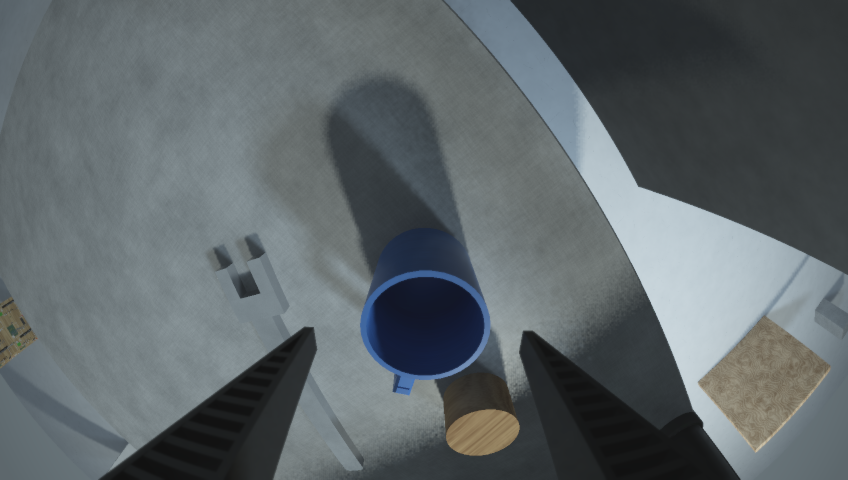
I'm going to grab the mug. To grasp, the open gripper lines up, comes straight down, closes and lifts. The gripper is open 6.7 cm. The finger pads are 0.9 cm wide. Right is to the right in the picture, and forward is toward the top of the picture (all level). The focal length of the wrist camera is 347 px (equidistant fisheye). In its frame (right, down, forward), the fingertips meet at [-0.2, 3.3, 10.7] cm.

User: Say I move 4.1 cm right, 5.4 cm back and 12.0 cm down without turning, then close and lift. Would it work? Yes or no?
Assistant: Yes

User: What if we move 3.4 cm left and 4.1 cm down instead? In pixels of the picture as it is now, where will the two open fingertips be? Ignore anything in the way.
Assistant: [270, 283] and [418, 289]

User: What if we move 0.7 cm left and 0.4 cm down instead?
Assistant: [298, 331] and [497, 336]

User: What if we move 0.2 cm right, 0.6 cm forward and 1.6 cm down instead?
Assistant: [329, 300] and [517, 302]

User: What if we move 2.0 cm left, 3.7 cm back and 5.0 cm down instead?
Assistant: [313, 342] and [446, 347]

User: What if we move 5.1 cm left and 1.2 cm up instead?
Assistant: [172, 344] and [356, 367]

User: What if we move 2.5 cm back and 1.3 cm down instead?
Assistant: [333, 371] and [504, 374]

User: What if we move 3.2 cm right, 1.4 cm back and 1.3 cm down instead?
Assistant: [413, 352] and [582, 346]
